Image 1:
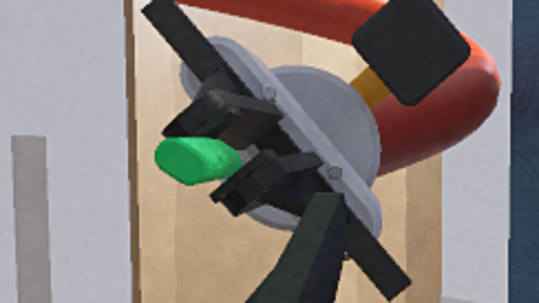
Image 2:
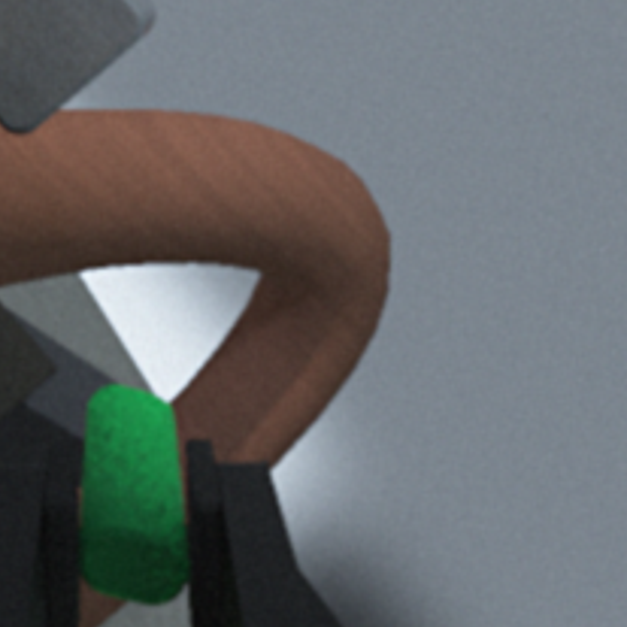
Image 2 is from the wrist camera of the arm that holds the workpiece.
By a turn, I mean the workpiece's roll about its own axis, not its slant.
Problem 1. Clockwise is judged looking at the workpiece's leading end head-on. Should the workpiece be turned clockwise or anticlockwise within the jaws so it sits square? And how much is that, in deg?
Clockwise, 17°

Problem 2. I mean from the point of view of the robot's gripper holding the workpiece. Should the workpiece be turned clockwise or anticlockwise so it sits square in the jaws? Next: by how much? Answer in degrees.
Anticlockwise, 17°

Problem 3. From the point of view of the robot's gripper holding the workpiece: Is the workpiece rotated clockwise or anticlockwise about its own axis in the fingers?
Clockwise
